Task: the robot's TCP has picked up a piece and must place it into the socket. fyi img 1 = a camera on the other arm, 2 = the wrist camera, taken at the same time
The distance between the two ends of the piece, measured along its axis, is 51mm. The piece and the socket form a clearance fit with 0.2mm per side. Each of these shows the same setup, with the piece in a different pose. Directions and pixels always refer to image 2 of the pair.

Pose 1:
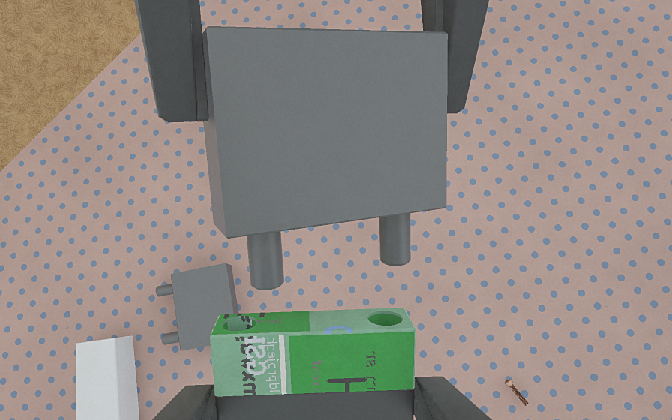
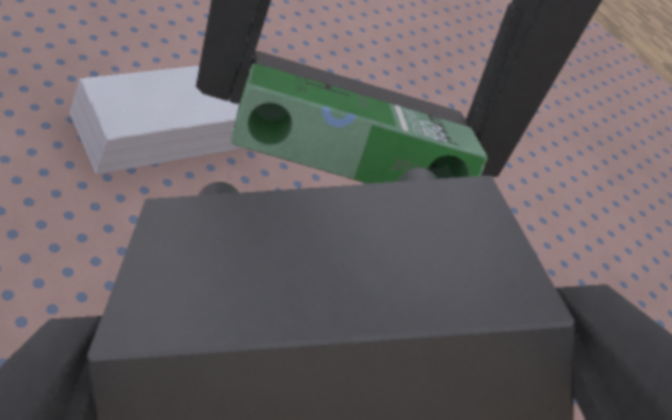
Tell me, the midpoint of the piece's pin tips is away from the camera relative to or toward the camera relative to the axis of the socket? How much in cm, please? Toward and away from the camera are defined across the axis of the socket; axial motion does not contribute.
Away, 0.34 cm

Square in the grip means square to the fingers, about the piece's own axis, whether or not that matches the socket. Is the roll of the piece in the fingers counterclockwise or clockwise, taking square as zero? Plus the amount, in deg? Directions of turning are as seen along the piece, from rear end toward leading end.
0 degrees

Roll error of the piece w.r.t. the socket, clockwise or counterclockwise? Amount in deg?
Counterclockwise, 21 degrees

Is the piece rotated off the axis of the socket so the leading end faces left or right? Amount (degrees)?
Left, 1 degree

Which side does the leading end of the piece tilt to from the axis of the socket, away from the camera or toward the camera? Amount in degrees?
Toward, 1 degree

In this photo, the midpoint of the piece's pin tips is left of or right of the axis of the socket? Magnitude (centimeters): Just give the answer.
Left, 0.76 cm

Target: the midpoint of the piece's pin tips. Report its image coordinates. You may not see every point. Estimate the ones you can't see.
(318, 194)

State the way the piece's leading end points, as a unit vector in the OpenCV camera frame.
[-0.04, -0.19, 0.98]

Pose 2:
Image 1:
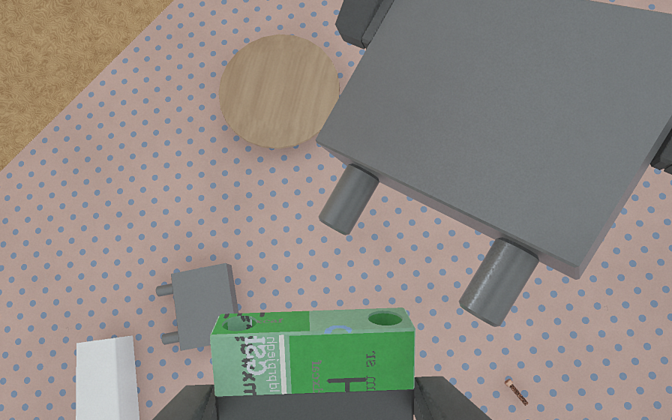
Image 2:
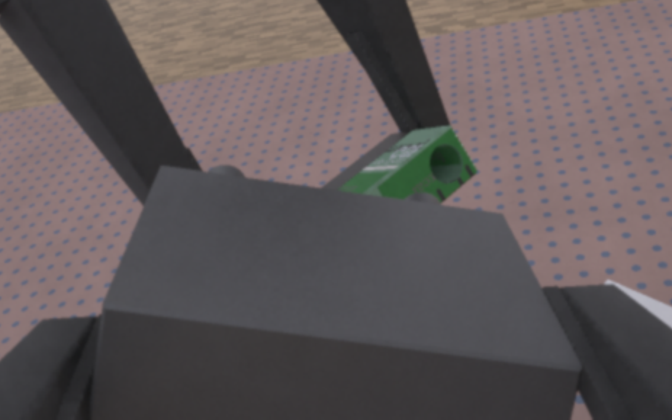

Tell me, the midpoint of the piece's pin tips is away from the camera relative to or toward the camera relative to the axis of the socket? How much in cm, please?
Toward, 2.10 cm

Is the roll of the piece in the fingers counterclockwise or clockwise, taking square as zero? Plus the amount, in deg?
Clockwise, 12 degrees

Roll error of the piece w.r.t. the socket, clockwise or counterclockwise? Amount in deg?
Clockwise, 38 degrees

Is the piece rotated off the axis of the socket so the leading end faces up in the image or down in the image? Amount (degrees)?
Up, 24 degrees

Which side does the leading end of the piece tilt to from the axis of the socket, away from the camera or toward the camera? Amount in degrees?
Away, 23 degrees

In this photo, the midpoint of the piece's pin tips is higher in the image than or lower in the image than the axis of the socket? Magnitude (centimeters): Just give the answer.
Higher, 0.21 cm

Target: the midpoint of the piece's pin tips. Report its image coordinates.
(323, 198)

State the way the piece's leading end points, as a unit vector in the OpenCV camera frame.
[-0.02, -0.17, 0.99]

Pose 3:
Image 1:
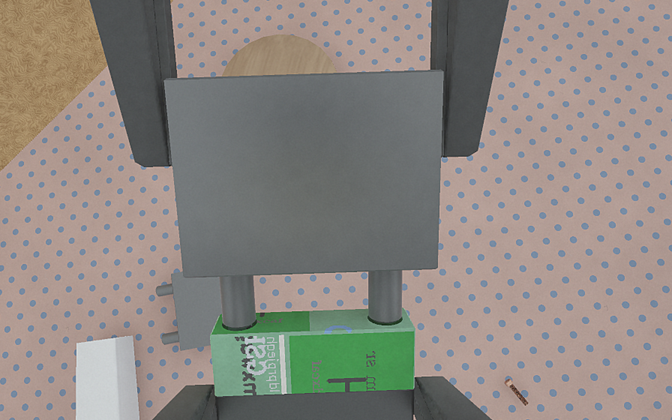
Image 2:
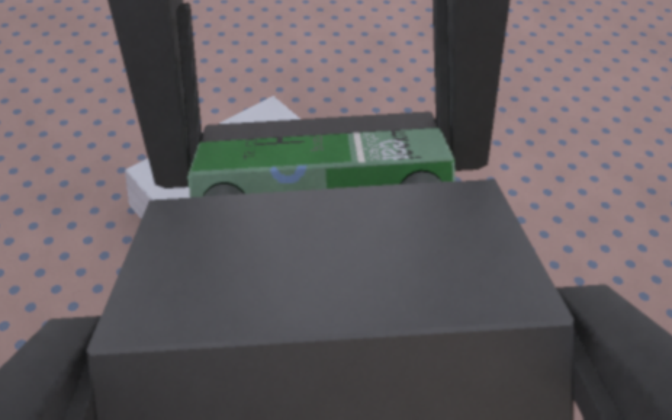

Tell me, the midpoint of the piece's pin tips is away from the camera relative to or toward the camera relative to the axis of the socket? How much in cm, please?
0.00 cm

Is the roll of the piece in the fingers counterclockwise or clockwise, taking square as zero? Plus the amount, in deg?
0 degrees

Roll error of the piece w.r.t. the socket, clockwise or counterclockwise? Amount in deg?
0 degrees

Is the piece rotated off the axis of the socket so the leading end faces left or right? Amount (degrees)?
0 degrees

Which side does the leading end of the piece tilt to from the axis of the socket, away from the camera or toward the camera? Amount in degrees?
0 degrees

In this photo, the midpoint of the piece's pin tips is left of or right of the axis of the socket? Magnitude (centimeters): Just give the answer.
0.00 cm

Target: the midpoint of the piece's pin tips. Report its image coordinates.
(323, 198)

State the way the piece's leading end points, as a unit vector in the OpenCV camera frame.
[-0.02, -0.17, 0.99]

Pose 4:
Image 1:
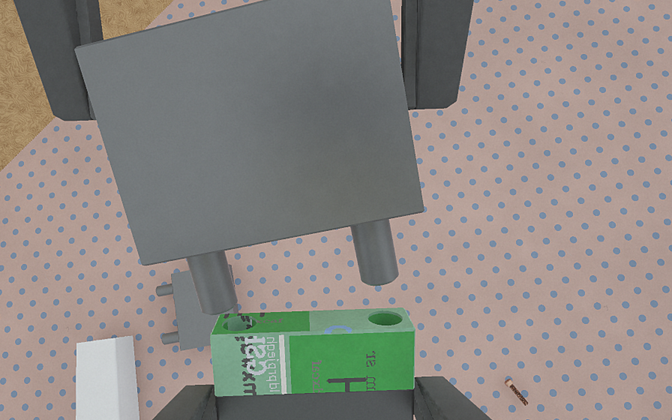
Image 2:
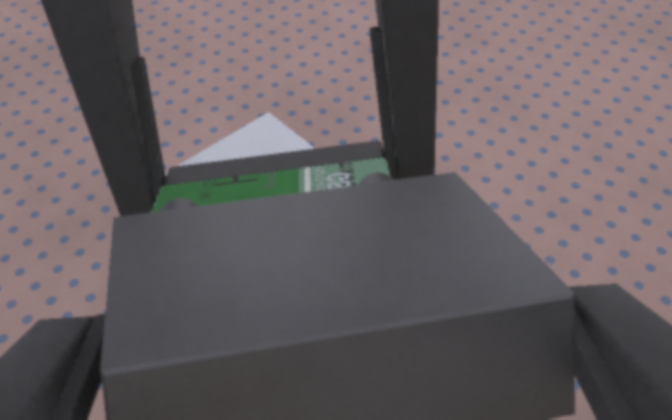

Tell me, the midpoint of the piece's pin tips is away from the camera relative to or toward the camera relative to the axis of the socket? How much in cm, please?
Toward, 0.97 cm

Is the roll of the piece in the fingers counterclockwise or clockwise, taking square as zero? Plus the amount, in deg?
0 degrees

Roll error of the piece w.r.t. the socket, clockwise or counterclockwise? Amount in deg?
Clockwise, 4 degrees

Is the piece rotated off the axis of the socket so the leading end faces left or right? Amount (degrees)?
Left, 10 degrees

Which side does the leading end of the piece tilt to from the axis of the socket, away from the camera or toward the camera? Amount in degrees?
Away, 2 degrees

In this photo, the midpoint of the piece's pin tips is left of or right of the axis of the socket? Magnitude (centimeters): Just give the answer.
Right, 0.06 cm

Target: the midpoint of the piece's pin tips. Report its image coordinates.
(279, 205)

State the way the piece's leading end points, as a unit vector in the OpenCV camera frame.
[-0.20, -0.14, 0.97]
